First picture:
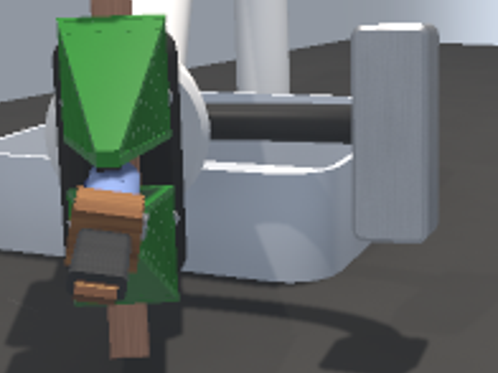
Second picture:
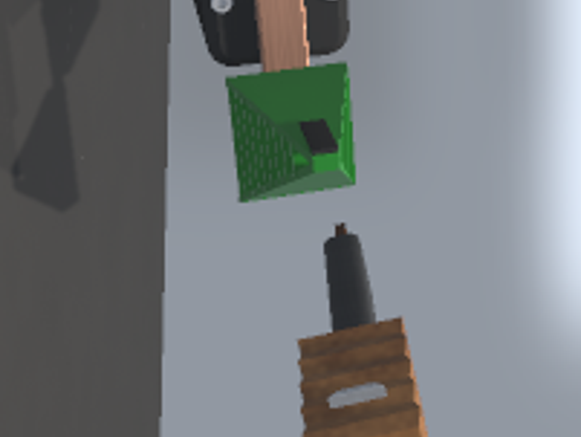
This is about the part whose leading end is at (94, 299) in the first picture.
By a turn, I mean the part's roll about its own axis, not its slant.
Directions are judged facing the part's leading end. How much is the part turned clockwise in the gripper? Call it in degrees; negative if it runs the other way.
11
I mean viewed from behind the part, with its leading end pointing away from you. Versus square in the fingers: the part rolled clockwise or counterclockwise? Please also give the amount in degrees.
counterclockwise, 11 deg
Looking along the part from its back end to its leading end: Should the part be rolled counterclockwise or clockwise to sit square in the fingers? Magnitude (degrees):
clockwise, 11 deg
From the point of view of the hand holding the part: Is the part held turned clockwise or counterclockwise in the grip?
counterclockwise
